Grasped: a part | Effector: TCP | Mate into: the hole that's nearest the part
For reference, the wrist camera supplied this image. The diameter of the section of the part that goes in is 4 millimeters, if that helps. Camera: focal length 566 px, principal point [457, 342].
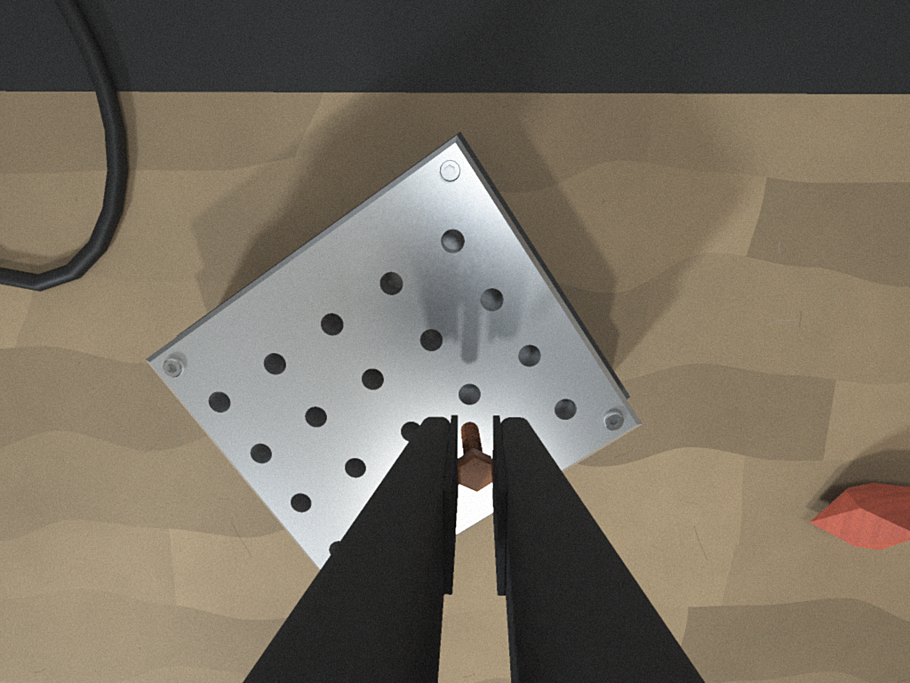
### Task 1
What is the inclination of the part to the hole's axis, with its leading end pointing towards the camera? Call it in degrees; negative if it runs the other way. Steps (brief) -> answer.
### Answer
Leading end at [469, 430]
20 mm back along its center line: [475, 469]
If it were straight, that would be at [471, 472]
The difference has a component of 2.1 px closer to the camera
At about 5.18 px/mm, that's 2.1 / 5.18 = 0.4 mm
Its back end leans asin(0.4 / 20) = 1° that way, so its leading end points farther from the camera
So: -1
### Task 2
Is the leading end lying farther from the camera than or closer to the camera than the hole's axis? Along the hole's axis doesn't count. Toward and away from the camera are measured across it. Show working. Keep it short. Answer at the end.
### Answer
Leading end at [469, 430], hole at [469, 394]
Gap along the axis ≈ 16.8 mm
Pushed straight in, it lands at [468, 404]
Its miss has a component of 9.5 px farther from the camera
Scale that way ≈ 3.95 px/mm
Offset = 9.5 / 3.95 = 2.4 mm
So: Farther
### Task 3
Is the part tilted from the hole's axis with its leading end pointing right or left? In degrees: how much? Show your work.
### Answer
Leading end at [469, 430]
20 mm back along its center line: [475, 469]
If it were straight, that would be at [471, 472]
The difference has a component of 4.2 px right
At about 5.61 px/mm, that's 4.2 / 5.61 = 0.7 mm
Its back end leans asin(0.7 / 20) = 2° that way, so its leading end points left
So: Left, 2°
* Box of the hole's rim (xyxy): [458, 383, 480, 405]
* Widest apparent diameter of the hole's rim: 22 px
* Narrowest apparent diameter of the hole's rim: 21 px
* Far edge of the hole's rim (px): [470, 405]
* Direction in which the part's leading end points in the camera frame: [-0.03, -0.20, 0.98]
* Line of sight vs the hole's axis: 18°
